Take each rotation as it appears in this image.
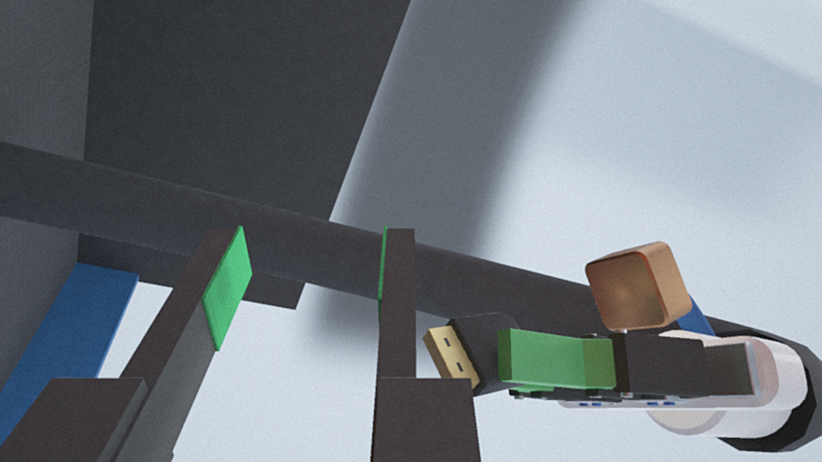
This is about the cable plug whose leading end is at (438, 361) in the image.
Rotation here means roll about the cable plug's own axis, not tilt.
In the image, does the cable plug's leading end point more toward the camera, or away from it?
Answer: Toward

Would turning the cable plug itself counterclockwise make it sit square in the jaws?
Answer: No
